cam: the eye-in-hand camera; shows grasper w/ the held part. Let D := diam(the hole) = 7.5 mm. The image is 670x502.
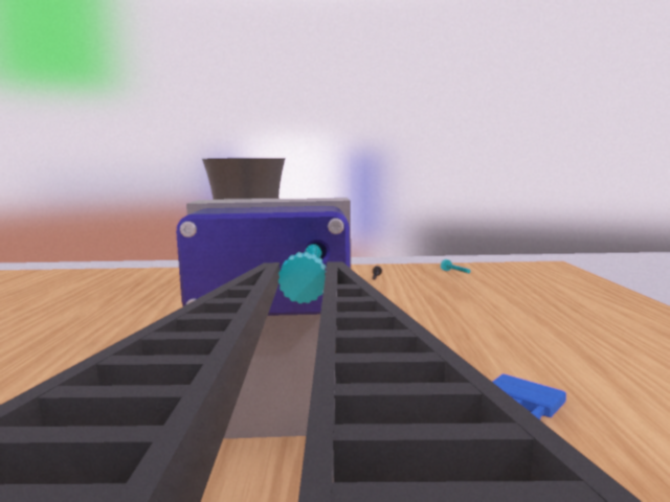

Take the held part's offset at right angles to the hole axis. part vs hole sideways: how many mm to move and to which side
1.6 mm, right
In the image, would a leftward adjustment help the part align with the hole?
No
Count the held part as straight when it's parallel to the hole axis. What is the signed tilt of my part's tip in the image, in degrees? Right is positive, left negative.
4°
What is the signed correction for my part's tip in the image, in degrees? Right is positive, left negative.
-4°
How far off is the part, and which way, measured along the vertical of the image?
0.8 mm toward the top
